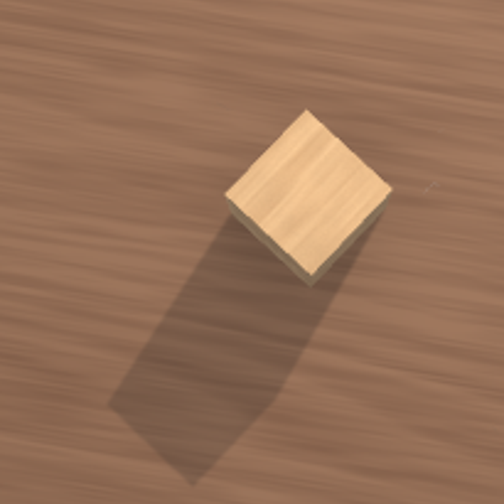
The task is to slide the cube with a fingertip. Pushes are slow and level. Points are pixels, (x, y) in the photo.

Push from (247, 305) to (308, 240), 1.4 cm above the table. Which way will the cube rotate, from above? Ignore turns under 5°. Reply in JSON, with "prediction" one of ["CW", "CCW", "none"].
{"prediction": "CCW"}
